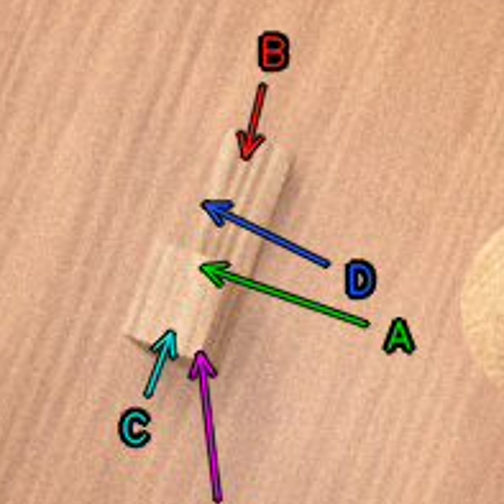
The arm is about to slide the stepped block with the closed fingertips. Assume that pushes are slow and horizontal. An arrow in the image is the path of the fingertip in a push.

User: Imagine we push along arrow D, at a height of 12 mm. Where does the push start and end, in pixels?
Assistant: From [326, 263] to [206, 204]

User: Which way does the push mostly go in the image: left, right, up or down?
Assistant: left

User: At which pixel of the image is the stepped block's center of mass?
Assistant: [203, 282]

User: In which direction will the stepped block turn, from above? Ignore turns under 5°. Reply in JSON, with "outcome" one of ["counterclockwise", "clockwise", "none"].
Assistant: {"outcome": "counterclockwise"}
